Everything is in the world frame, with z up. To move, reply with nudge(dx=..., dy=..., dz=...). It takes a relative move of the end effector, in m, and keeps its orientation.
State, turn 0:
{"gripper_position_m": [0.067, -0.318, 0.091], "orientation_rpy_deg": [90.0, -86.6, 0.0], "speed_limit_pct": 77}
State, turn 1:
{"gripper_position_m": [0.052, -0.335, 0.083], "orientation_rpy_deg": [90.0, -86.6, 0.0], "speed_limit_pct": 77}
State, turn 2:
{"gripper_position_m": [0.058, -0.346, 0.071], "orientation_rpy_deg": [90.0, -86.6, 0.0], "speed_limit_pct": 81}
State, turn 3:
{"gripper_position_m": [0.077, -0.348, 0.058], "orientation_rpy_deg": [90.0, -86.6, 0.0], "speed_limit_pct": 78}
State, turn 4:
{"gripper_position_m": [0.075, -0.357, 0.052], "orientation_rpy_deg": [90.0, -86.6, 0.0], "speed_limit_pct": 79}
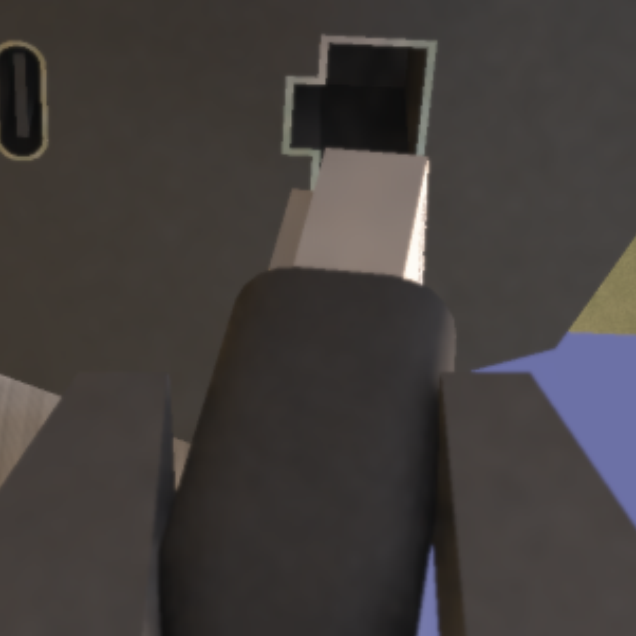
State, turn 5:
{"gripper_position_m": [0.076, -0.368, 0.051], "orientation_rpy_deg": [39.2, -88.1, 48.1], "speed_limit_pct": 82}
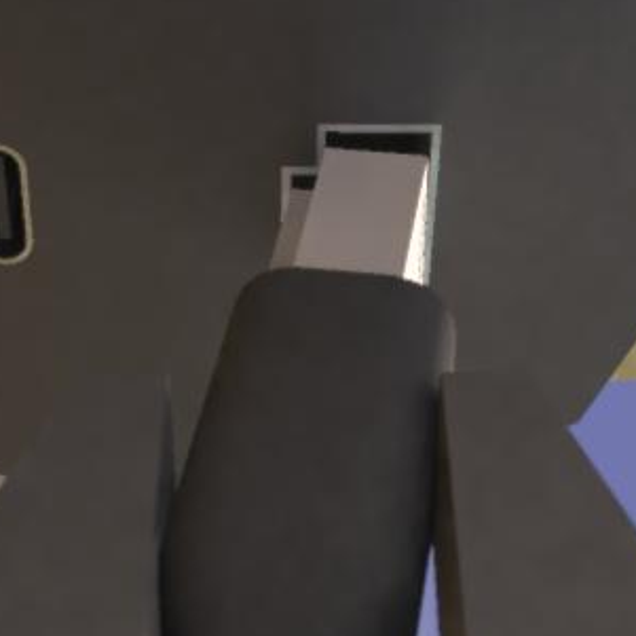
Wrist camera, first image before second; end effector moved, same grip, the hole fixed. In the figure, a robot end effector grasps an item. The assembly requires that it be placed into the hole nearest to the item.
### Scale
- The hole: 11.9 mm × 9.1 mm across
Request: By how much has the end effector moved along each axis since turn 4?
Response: [0.001, -0.011, -0.001]
